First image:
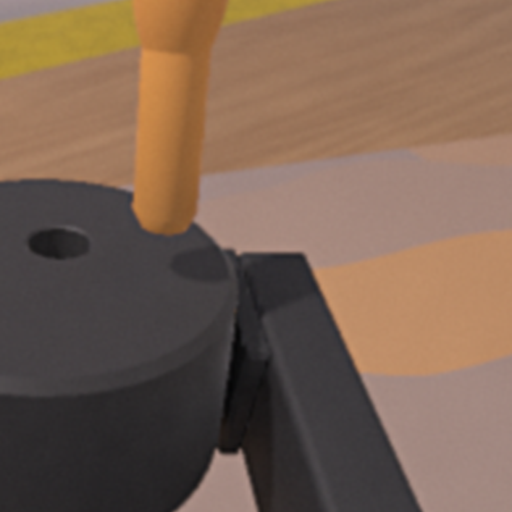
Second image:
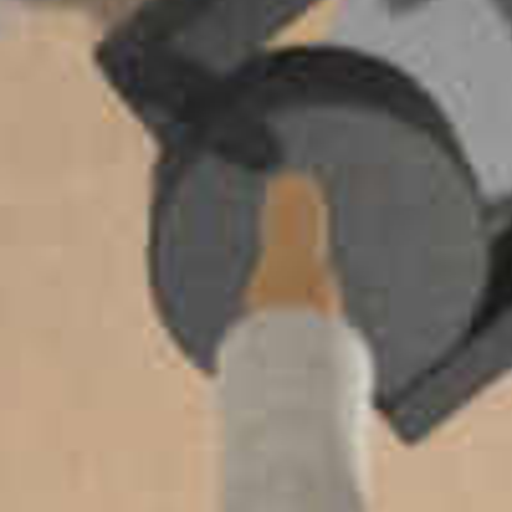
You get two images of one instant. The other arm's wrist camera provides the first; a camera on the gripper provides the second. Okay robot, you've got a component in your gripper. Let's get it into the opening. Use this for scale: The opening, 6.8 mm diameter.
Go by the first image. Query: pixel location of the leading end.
(164, 225)
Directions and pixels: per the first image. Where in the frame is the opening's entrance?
(59, 241)
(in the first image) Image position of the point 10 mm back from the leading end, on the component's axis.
(171, 124)
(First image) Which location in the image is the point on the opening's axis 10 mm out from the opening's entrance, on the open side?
(61, 155)
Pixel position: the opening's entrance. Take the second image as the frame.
(295, 267)
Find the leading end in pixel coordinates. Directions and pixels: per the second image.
(294, 192)
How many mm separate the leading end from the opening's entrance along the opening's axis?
5.5 mm
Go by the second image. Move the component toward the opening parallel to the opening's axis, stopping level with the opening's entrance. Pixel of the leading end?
(291, 171)
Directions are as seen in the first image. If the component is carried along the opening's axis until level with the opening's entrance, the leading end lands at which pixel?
(159, 273)
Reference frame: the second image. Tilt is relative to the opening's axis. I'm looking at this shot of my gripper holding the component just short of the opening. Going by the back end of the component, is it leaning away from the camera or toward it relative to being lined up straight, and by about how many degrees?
Away from the camera, 2°
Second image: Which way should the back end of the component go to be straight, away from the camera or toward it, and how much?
Toward the camera, 2 degrees.
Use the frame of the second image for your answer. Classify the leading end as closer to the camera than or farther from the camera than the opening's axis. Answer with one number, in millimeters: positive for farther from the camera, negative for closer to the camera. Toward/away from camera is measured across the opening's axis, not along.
-11.6
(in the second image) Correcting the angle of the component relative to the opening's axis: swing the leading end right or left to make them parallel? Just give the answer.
left
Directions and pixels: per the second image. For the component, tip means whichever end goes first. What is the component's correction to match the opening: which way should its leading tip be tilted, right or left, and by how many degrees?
Left, 5 degrees
